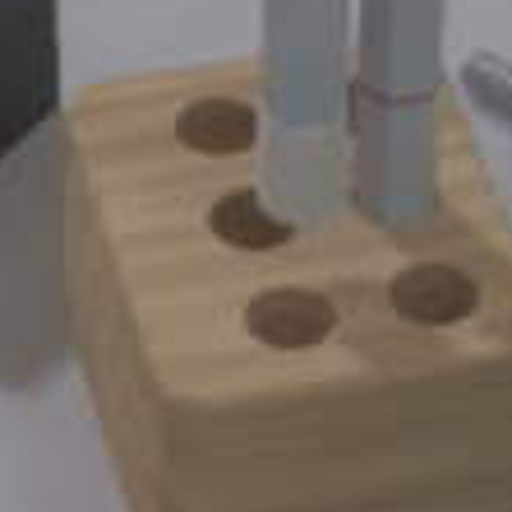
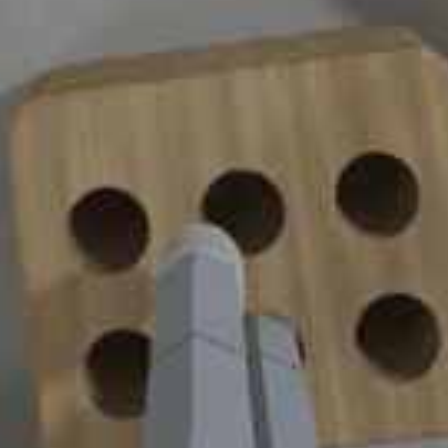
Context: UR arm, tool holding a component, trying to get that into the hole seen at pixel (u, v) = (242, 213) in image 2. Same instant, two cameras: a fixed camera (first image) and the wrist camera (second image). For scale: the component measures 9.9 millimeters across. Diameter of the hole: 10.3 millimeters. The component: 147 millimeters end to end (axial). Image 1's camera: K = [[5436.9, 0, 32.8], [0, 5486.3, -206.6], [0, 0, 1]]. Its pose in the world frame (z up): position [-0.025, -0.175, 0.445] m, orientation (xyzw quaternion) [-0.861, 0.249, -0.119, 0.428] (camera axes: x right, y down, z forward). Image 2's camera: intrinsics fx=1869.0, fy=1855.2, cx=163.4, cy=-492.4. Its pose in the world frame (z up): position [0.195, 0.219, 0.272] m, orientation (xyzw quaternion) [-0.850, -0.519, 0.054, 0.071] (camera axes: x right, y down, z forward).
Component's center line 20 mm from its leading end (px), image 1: (305, 64)
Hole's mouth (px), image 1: (253, 219)
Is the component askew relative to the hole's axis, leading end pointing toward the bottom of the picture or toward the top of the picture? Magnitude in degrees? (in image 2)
0 degrees
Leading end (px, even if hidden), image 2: (199, 265)
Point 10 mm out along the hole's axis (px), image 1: (255, 152)
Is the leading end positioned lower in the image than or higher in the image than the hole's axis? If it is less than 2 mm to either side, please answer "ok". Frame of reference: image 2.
Lower
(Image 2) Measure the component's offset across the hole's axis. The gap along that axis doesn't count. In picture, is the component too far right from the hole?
No
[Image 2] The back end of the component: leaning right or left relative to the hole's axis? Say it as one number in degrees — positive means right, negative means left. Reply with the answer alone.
0
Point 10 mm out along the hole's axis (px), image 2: (244, 230)
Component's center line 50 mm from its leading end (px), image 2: (199, 389)
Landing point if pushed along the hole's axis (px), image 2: (199, 252)
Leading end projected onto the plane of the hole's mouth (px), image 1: (299, 248)
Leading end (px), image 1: (301, 202)
